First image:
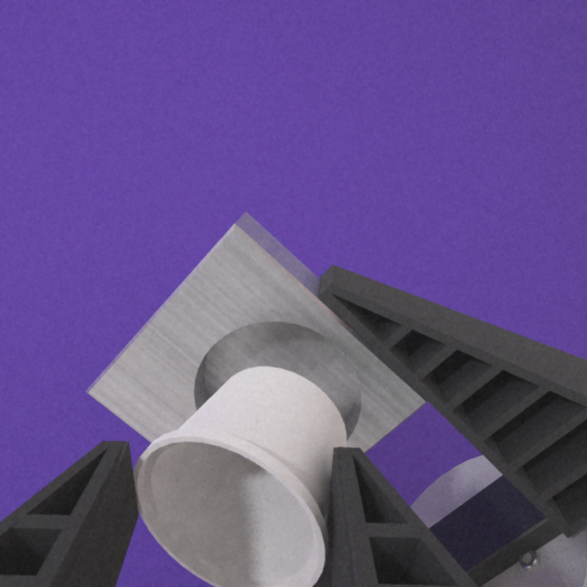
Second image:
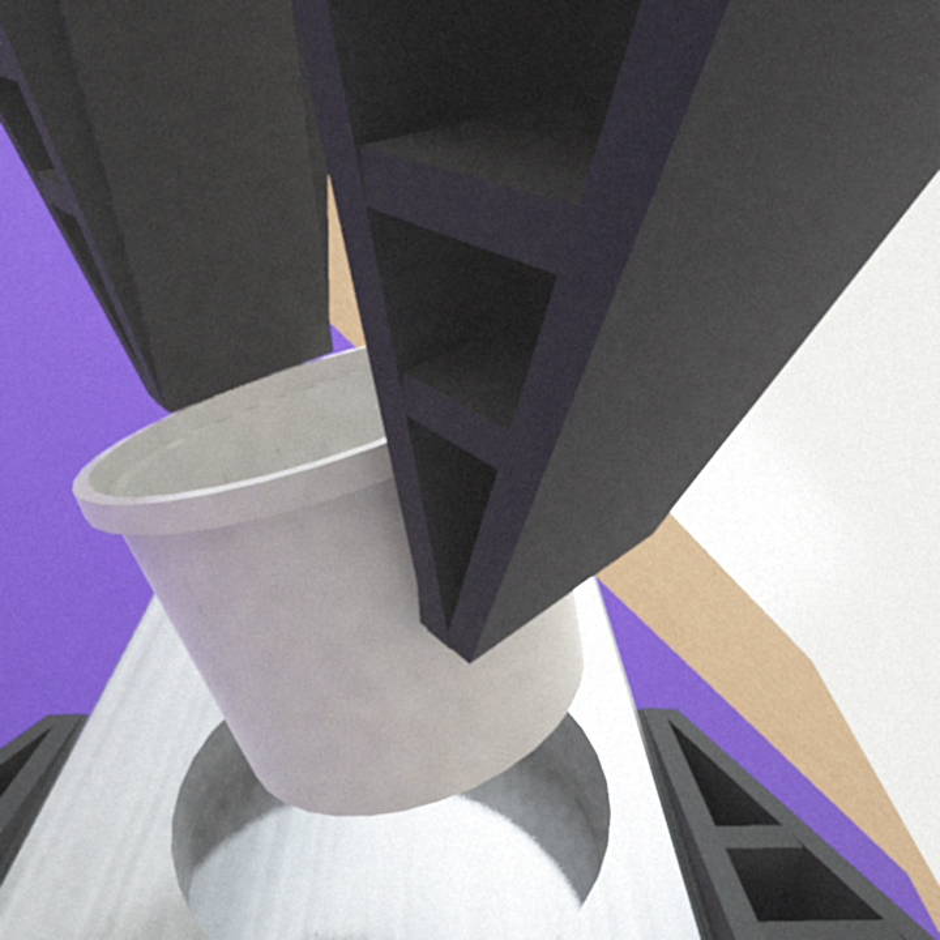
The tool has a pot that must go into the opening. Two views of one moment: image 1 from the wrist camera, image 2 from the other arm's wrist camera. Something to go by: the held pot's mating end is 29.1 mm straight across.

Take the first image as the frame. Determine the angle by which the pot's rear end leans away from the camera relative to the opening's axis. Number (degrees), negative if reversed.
9
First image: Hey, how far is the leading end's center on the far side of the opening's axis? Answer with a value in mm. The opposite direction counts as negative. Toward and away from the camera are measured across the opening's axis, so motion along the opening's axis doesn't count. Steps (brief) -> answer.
The first image: leading end at (279, 425), opening at (276, 399)
The second image: leading end at (416, 685), opening at (395, 784)
Let g be the gap along the axis, d the offset away from the first image's camera, and s the offset to the right in the first image
s ≈ 1.7 mm
In the first image it looks 5.2 mm out along the axis: 0.52 g + 0.86 d - 0.01 s = 5.2
In the second image it looks 7.7 mm out along the axis: 0.66 g - 0.36 d - 0.65 s = 7.7
Solving: g = 12.5 mm, d = -1.5 mm
Answer: -1.5
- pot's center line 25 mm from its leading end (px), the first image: (225, 518)
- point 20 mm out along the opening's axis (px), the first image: (266, 451)
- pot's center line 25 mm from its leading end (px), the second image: (323, 411)
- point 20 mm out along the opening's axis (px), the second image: (388, 609)
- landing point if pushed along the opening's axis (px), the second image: (418, 789)
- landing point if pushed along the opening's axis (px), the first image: (284, 395)
